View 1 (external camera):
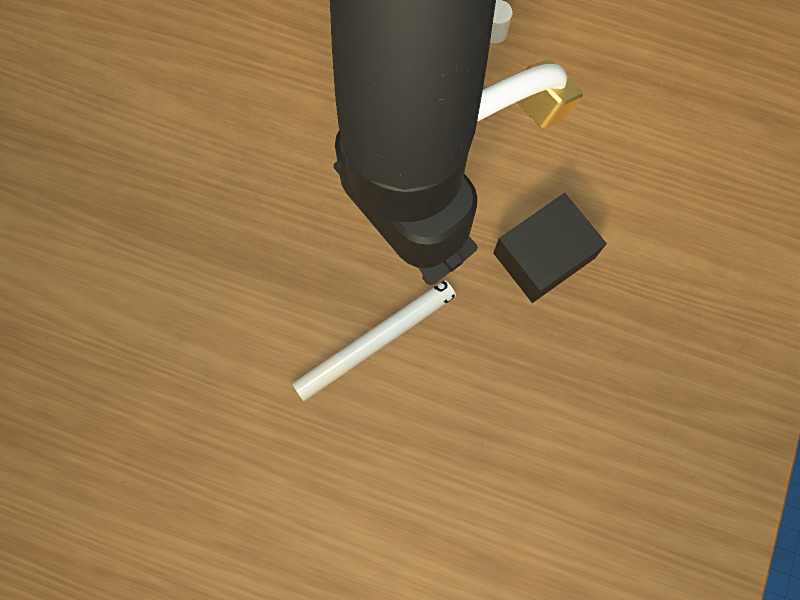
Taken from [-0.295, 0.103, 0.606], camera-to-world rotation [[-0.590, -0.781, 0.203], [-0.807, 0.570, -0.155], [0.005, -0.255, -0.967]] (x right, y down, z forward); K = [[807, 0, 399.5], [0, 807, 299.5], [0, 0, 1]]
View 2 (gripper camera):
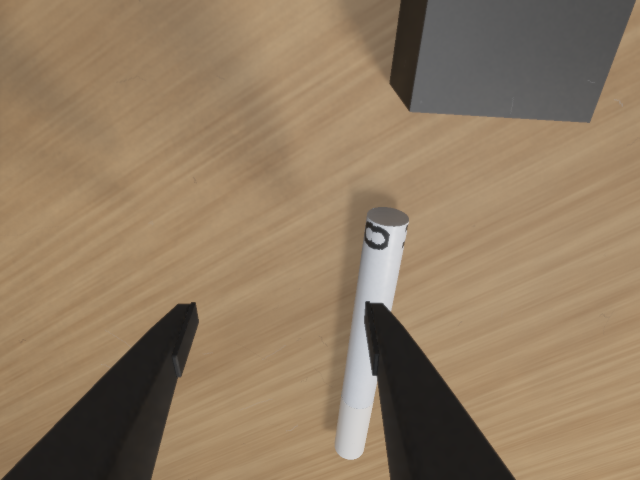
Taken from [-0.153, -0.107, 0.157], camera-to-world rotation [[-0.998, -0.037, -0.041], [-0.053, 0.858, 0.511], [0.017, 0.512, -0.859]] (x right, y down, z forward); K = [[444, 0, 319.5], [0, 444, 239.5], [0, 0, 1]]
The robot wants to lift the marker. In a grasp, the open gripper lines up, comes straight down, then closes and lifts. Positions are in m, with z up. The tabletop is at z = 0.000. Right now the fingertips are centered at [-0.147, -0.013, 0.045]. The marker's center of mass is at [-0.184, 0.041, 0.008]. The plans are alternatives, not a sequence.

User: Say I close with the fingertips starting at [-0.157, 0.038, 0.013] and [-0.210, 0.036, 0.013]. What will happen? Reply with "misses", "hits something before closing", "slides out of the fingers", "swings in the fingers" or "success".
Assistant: slides out of the fingers

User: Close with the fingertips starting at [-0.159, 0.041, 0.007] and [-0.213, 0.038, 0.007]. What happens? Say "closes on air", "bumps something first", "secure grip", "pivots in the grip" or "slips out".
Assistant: secure grip

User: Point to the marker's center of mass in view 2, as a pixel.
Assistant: [365, 351]
